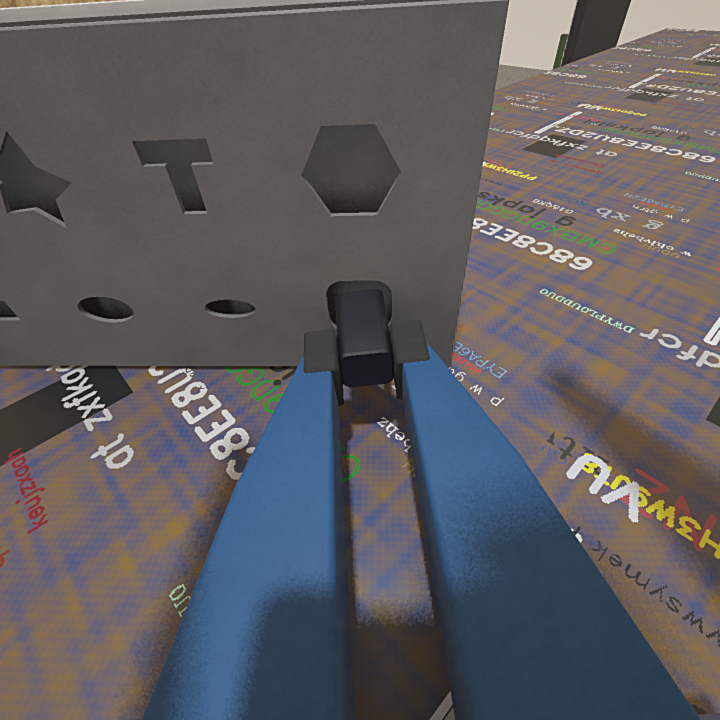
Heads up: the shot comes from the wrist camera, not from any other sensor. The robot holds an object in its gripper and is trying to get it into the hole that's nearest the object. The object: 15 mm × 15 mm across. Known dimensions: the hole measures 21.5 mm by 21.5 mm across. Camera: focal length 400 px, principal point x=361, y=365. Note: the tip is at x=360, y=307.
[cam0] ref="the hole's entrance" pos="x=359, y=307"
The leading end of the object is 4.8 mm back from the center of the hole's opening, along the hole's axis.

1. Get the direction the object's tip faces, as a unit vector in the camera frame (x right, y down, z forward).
[-0.07, -0.76, 0.64]
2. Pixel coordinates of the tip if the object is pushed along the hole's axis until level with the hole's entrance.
x=361, y=298
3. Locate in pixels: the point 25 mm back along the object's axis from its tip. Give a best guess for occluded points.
x=366, y=367
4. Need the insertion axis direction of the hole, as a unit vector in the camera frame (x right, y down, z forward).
[0.05, -0.72, 0.69]
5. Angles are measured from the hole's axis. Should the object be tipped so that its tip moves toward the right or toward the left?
Its tip should move toward the right.
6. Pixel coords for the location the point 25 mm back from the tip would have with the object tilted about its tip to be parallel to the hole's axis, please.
x=355, y=364
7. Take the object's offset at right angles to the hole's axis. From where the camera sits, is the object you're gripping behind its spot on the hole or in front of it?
In front
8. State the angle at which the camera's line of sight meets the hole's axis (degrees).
38°
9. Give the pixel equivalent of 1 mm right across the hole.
3.0
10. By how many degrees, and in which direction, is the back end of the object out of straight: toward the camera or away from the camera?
3°, away from the camera
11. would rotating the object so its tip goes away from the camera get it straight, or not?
yes
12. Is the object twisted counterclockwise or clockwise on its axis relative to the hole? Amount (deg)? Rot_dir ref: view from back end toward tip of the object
counterclockwise, 2°
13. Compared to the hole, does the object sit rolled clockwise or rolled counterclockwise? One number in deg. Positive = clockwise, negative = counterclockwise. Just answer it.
-2
